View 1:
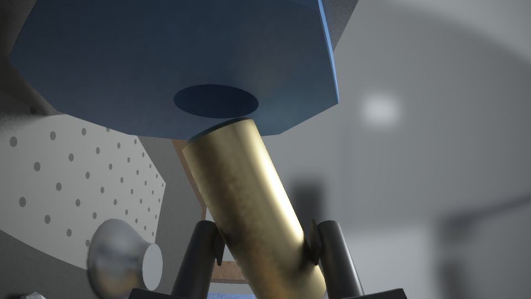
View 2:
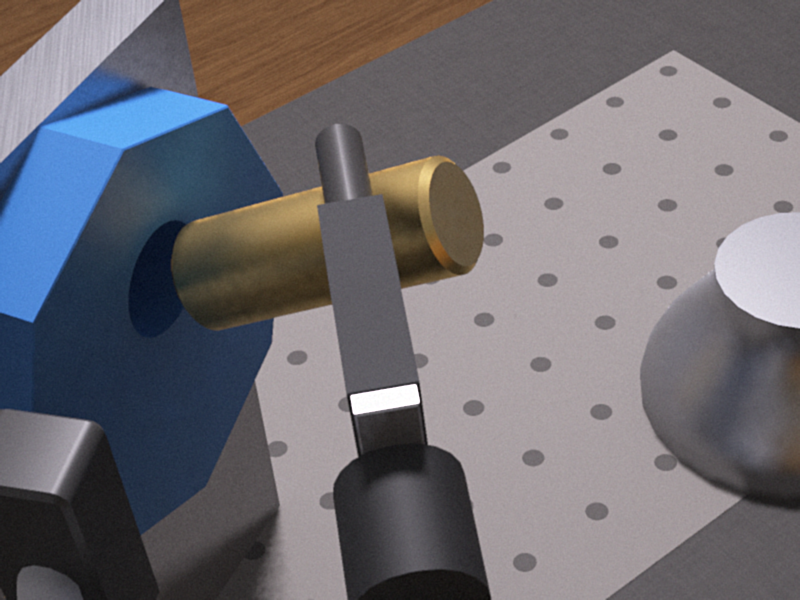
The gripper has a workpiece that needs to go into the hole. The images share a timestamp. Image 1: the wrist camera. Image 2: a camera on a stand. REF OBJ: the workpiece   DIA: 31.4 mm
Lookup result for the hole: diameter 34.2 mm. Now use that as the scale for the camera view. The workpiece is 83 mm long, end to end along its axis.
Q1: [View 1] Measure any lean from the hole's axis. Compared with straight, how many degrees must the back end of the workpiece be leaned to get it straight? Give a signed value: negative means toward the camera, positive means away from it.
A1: -5.9°
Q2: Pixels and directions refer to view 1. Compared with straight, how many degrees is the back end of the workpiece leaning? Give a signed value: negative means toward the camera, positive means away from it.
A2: +5.9°
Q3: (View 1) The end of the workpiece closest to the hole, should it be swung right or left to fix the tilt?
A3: It should be swung right.
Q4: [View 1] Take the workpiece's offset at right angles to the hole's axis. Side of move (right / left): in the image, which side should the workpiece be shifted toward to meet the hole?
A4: Left
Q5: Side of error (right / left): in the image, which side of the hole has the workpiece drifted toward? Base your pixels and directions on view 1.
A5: Right
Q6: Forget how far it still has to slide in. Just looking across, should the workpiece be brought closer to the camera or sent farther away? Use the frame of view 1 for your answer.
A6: closer
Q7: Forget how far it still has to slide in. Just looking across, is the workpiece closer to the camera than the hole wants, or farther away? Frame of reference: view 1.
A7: farther away
